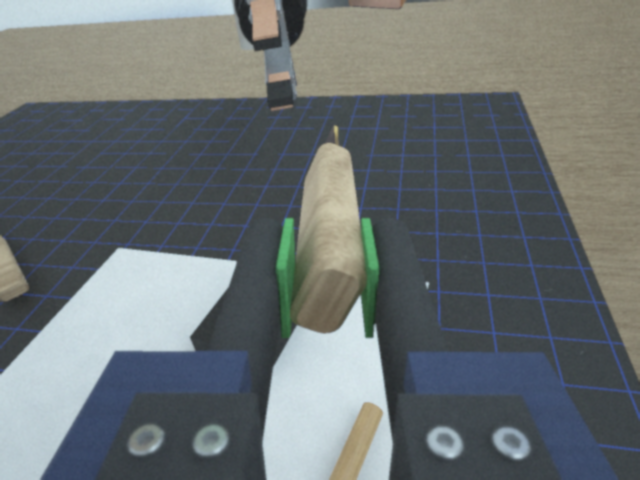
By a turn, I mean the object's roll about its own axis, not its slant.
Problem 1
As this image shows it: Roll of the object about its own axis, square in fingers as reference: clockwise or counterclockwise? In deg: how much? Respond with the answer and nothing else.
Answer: Clockwise, 24 deg
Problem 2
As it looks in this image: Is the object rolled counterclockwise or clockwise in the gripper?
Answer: Clockwise
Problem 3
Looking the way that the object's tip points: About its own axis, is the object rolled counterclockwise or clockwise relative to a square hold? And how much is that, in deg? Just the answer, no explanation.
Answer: Clockwise, 24 deg
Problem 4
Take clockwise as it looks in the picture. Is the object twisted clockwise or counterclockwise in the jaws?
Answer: Clockwise
